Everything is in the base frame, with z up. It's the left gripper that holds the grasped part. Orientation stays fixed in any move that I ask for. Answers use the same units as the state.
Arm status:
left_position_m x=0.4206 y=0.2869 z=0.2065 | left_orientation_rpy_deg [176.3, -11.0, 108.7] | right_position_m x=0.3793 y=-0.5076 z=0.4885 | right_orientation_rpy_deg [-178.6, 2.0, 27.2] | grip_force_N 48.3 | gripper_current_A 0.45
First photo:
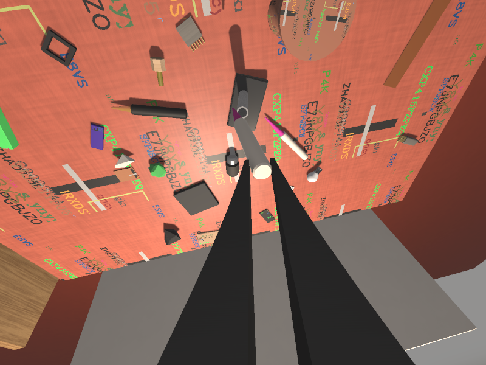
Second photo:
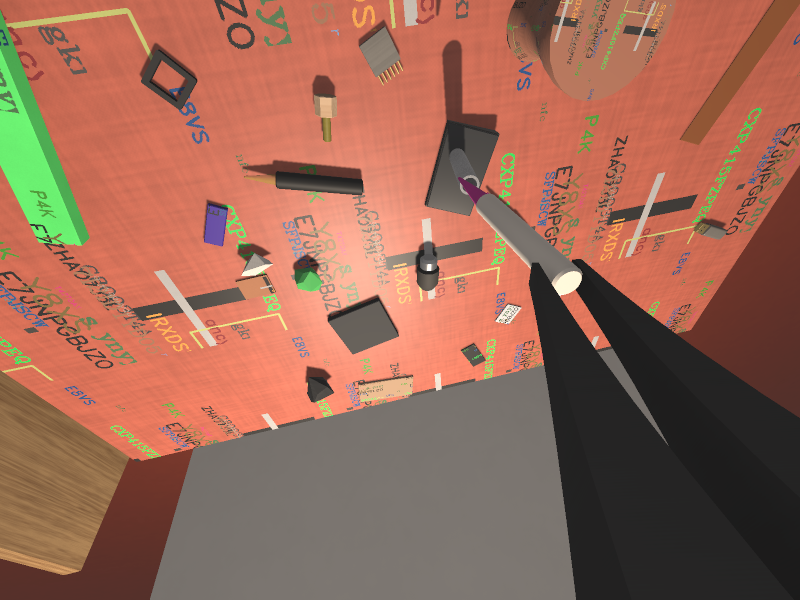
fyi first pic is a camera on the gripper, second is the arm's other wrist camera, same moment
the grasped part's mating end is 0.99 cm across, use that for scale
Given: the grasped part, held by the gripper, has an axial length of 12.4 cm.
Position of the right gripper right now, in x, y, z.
x=0.3793 y=-0.5076 z=0.4885

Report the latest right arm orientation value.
[-178.6, 2.0, 27.2]

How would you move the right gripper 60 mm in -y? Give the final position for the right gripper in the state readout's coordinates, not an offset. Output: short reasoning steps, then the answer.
Now at x=0.3793 y=-0.5076 z=0.4885
Move by x=0.0000 y=-0.0600 z=0.0000
x: 0.3793 + 0.0000 = 0.3793
y: -0.5076 - 0.0600 = -0.5676
z: 0.4885 + 0.0000 = 0.4885
So: x=0.3793 y=-0.5676 z=0.4885
